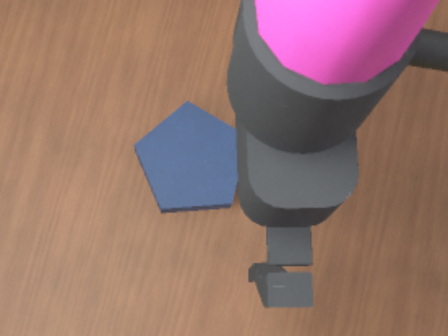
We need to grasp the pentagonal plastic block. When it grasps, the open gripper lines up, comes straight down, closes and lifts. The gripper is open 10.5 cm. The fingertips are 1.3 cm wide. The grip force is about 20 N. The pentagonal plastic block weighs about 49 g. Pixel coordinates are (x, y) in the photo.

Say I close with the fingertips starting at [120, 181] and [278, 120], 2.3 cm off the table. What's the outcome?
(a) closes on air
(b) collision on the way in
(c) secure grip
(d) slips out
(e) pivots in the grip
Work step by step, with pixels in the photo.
Way in: clear.
Between the pads: nothing. They close 0.7 cm short of it.
Answer: a
